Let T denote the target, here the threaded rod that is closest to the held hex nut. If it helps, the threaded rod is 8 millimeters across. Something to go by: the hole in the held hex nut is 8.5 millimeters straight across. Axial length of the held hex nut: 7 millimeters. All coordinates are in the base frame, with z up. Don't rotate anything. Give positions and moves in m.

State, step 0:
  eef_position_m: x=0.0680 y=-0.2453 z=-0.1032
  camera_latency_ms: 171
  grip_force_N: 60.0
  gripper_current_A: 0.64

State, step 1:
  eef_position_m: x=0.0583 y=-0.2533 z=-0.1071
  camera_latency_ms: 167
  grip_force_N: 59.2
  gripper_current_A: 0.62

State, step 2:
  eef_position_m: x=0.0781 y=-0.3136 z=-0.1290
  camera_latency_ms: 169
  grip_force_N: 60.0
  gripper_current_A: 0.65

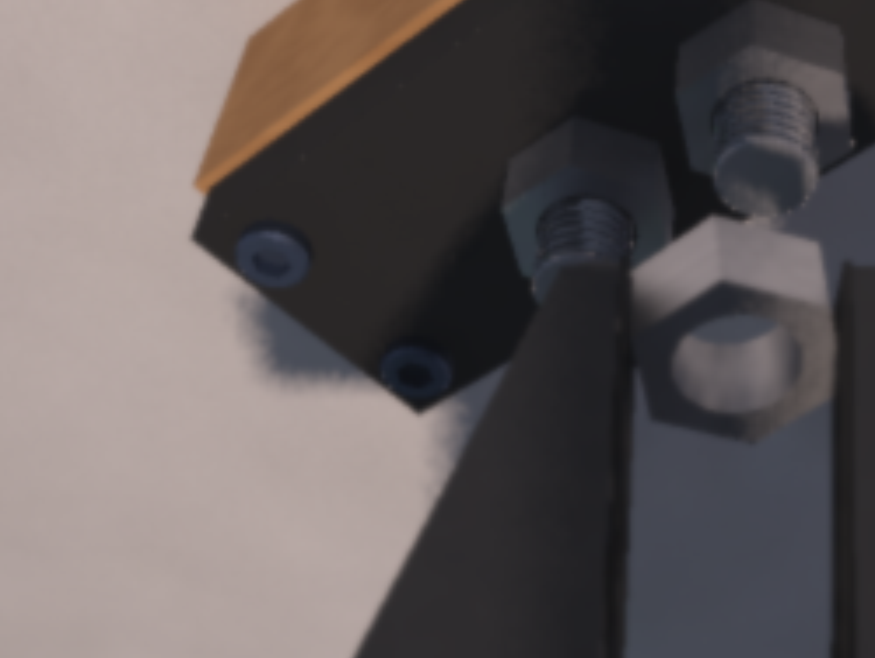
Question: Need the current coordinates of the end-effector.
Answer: x=0.0781 y=-0.3136 z=-0.1290

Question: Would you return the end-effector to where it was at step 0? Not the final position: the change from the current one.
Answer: x=-0.0101 y=0.0683 z=0.0258

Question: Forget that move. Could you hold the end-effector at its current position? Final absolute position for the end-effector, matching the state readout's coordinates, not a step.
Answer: x=0.0781 y=-0.3136 z=-0.1290

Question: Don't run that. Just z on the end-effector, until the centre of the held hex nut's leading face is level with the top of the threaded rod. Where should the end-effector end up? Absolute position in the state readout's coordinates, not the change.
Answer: x=0.0781 y=-0.3136 z=-0.1446
